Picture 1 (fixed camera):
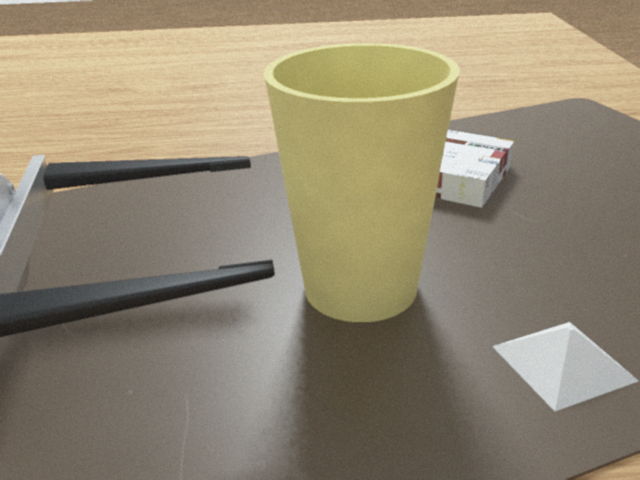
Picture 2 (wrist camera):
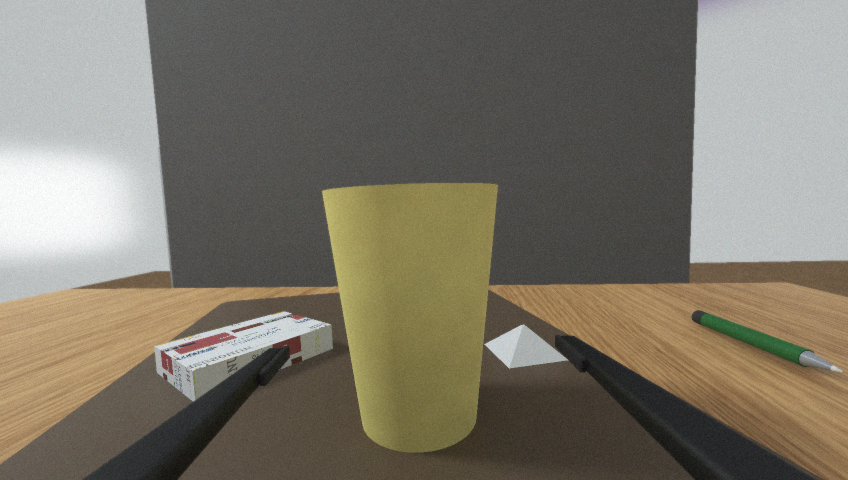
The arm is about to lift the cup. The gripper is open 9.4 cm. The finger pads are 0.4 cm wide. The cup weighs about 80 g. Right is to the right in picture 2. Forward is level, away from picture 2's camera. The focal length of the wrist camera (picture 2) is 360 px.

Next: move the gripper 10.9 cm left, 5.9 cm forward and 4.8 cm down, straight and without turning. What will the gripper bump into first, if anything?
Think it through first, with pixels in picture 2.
Path of the gripper's tip: [422, 346] to [220, 399]
Height above the table: 5.3 cm to 0.5 cm
After 4.3 cm, a finger hits the cup at [453, 360].
Answer: The cup

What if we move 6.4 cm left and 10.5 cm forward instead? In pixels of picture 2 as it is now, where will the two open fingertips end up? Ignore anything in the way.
[252, 289] and [397, 284]

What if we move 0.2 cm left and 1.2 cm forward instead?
[295, 339] and [537, 329]

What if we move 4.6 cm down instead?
[298, 474] and [554, 462]

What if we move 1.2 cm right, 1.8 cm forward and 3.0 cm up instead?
[331, 260] and [568, 251]

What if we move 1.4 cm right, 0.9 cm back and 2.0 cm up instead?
[317, 300] and [605, 289]

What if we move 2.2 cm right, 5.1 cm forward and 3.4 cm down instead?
[376, 374] and [562, 367]

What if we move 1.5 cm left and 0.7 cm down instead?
[249, 372] and [512, 361]

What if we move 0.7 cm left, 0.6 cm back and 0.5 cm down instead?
[263, 374] and [540, 362]
